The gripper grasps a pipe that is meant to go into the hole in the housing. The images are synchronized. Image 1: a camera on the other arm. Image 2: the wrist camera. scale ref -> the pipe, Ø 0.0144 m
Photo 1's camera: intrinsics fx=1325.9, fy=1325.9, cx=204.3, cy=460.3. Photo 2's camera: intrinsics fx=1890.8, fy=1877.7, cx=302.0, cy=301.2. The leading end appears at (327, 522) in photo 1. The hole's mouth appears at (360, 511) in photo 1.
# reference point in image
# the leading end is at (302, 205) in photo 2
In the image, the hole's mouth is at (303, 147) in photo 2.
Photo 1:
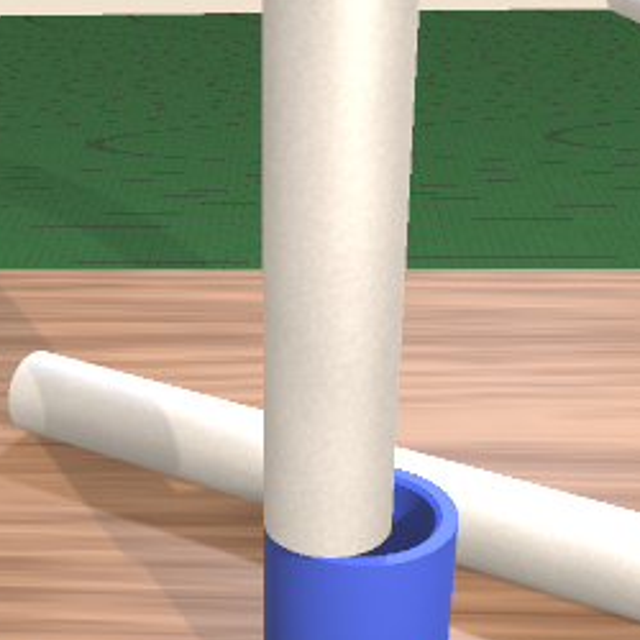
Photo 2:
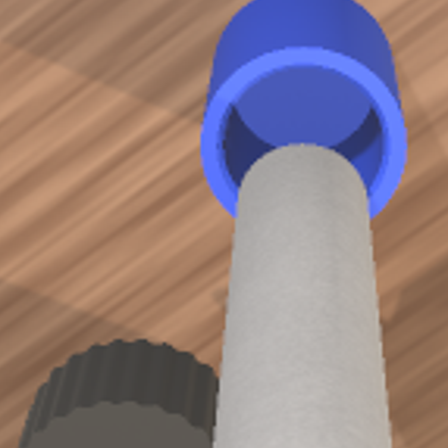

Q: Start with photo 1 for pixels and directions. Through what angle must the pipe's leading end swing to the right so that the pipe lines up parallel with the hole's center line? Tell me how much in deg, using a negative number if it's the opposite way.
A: 0

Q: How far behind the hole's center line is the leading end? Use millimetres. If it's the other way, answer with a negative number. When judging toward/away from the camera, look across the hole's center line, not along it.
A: -5.1

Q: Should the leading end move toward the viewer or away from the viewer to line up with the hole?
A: Away
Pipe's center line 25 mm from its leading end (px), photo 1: (332, 318)
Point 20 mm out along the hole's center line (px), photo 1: (366, 356)
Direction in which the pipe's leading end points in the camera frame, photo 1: [0.03, 0.87, 0.50]
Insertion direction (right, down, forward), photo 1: [0.03, 0.87, 0.50]
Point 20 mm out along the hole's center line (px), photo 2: (303, 207)
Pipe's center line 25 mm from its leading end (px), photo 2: (302, 289)
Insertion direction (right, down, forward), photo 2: [0.00, -0.38, 0.93]
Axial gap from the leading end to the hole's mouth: 1.6 mm
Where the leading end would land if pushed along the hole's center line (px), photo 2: (302, 201)
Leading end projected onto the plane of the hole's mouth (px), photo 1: (327, 533)
